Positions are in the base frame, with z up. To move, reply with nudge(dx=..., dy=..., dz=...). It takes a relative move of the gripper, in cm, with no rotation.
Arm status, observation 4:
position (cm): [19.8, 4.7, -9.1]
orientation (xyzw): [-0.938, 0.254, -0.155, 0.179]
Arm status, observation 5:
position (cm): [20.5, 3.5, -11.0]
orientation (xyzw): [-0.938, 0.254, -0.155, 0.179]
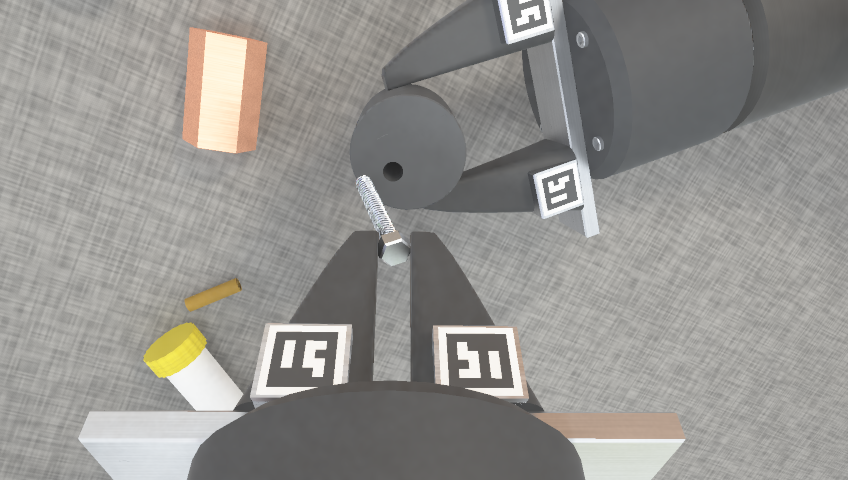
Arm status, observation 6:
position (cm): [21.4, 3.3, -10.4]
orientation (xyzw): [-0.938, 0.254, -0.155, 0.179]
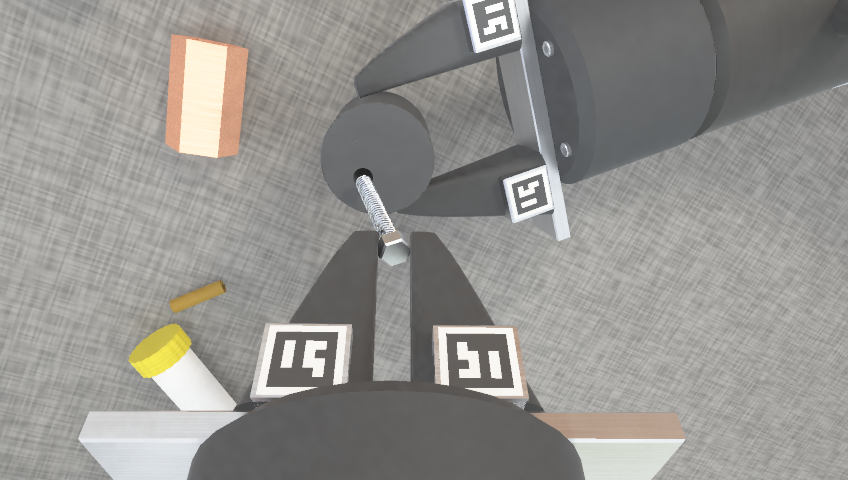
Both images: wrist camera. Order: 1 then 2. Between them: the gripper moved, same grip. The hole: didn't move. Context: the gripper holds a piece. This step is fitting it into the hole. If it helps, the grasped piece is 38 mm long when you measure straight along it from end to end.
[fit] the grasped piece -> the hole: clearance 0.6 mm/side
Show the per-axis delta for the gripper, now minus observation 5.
[0.9, -0.2, 0.6]
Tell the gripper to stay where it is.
nudge(dx=0.0, dy=0.0, dz=0.0)
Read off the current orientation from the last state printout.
[-0.938, 0.254, -0.155, 0.179]
